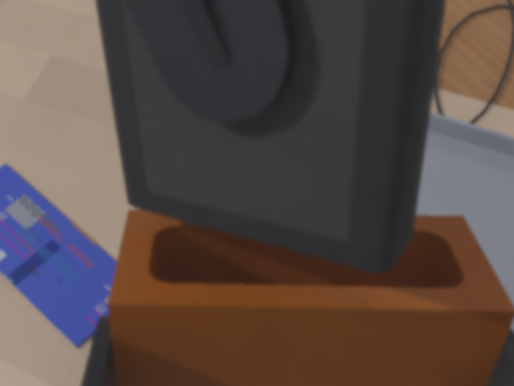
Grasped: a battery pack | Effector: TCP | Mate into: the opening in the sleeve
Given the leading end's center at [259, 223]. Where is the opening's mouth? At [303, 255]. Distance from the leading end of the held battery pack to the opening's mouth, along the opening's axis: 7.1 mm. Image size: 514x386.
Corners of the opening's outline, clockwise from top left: [154, 225], [442, 231], [471, 288], [146, 282]
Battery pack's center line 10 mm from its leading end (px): [258, 171]
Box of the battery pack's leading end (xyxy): [131, 182, 407, 275]
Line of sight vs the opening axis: 55 deg
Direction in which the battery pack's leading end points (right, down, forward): [0.06, 0.81, 0.59]
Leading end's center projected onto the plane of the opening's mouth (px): [257, 255]
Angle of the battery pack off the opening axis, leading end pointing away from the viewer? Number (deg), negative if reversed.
-2
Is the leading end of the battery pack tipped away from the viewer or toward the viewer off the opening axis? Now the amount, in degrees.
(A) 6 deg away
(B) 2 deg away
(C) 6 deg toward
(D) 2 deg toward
D
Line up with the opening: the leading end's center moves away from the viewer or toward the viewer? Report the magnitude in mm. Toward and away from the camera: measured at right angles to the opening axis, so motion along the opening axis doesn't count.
Away, 2 mm
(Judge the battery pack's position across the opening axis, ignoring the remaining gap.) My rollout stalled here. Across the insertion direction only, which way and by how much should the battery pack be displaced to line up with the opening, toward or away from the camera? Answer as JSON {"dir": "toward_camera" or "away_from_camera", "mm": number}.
{"dir": "away_from_camera", "mm": 2}
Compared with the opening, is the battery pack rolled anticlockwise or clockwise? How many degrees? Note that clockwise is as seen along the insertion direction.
Clockwise, 32 deg
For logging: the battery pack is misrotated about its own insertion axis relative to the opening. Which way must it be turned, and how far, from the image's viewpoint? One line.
counterclockwise 32 degrees
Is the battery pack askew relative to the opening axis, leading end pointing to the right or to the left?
Right
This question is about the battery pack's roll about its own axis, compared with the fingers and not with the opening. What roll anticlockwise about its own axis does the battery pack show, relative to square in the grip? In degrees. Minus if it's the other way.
-1
